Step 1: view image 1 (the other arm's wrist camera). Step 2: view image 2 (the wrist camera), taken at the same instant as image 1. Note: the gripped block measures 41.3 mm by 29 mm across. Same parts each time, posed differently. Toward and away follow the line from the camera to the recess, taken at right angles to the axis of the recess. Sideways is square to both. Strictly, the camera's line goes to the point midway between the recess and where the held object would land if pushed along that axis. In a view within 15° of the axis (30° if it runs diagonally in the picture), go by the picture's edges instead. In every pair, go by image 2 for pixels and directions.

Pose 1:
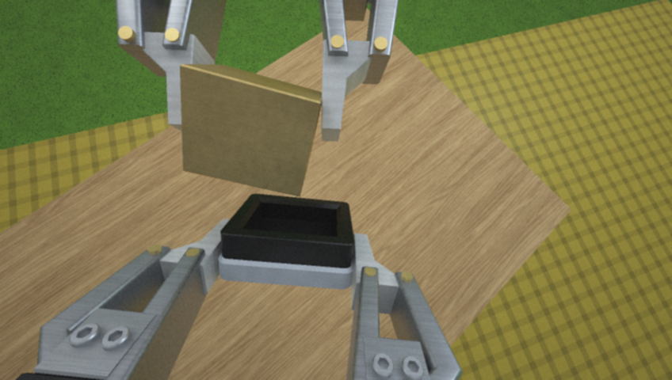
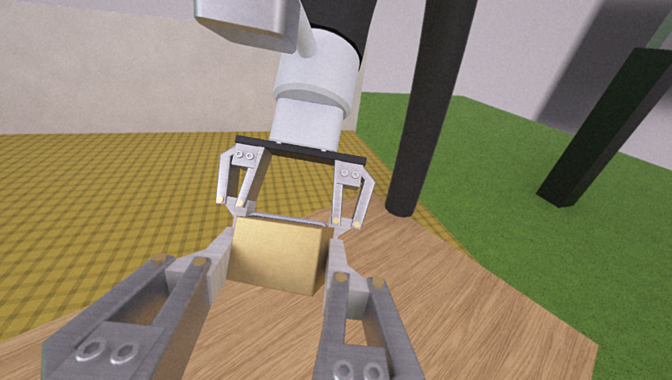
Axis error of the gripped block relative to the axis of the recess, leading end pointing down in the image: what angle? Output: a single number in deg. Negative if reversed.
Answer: +7

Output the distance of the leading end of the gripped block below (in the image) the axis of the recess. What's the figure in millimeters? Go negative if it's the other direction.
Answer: -9.8

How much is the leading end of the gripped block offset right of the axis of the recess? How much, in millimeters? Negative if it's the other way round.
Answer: +17.5
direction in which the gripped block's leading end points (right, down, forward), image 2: [0.16, 0.15, 0.98]

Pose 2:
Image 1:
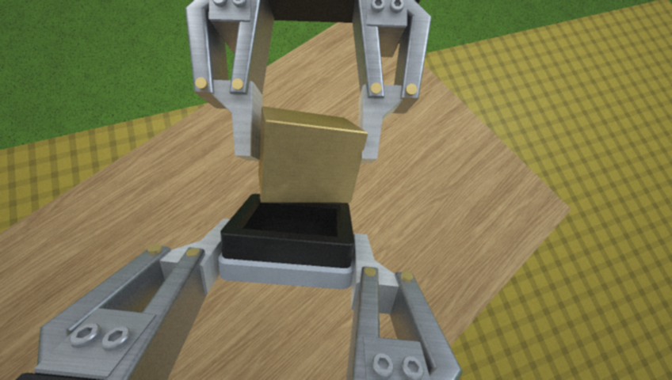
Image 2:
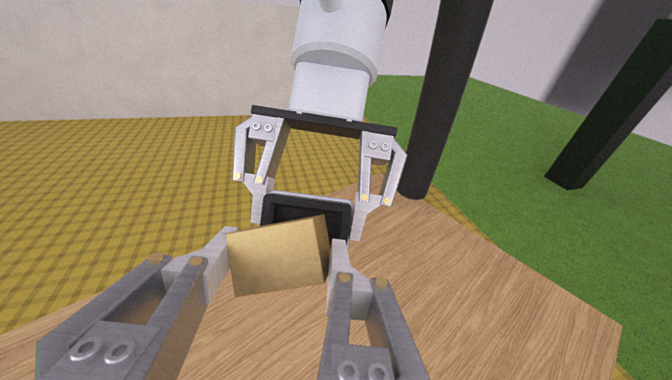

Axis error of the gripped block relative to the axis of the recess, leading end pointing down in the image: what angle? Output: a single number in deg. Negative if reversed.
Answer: +5

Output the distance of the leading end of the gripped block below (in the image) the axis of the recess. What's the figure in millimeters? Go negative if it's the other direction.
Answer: +4.0

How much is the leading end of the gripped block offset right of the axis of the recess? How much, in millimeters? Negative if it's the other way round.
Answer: -3.0
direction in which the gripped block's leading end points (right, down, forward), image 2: [0.10, 0.06, 0.99]

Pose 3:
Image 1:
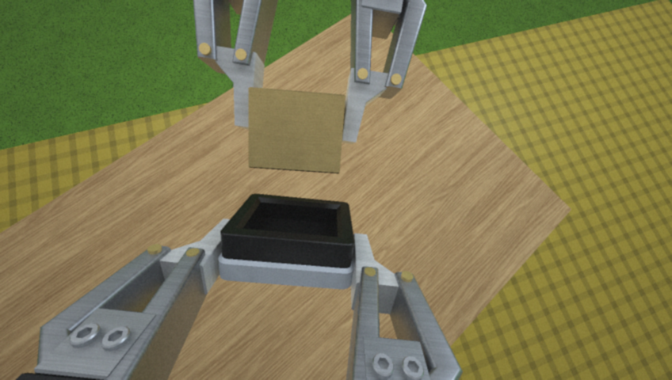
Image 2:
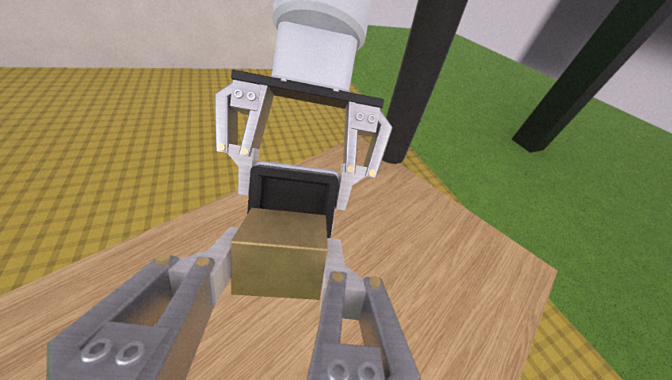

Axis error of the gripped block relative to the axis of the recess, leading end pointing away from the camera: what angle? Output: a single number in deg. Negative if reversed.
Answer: -8

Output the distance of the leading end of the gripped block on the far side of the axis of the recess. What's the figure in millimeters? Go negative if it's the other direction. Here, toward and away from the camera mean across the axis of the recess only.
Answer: +11.0
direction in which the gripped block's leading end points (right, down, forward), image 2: [-0.07, -0.35, 0.93]
